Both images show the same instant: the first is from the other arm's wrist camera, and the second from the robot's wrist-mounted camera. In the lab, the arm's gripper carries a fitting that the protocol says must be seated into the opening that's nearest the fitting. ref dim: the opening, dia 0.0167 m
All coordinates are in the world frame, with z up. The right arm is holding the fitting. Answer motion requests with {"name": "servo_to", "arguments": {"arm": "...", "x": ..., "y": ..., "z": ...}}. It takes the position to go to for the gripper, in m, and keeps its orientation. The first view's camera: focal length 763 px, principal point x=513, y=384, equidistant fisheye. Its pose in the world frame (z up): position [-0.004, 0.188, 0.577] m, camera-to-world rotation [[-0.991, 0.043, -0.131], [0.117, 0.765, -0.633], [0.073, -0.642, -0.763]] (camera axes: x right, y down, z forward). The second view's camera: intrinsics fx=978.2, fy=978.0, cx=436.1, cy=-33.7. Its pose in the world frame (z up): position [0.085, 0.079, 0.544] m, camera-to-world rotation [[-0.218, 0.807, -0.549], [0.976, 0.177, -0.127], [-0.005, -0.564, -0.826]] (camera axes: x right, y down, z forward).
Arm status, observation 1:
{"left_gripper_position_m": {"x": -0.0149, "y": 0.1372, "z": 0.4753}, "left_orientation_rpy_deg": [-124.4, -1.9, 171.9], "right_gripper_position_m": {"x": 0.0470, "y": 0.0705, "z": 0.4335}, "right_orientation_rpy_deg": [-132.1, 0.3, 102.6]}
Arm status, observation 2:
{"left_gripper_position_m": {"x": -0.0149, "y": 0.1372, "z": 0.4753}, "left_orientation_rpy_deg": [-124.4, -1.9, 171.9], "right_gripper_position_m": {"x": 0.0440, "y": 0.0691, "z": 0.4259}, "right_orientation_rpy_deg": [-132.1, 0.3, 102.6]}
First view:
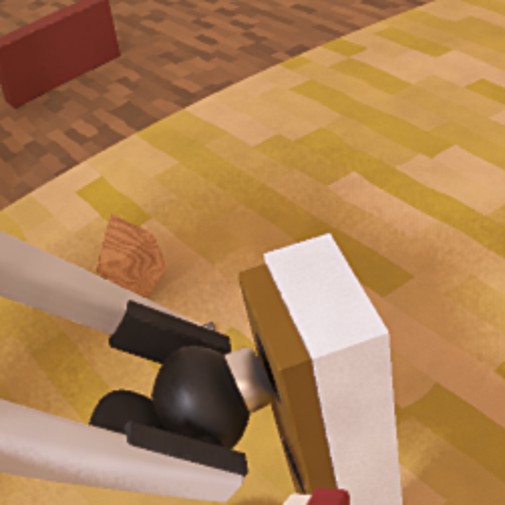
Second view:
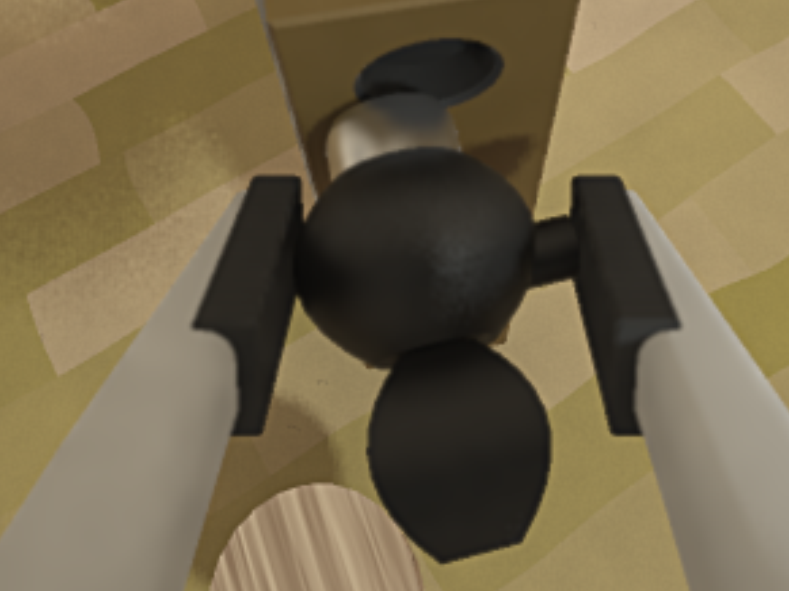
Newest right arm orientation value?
[-132.1, 0.3, 102.6]
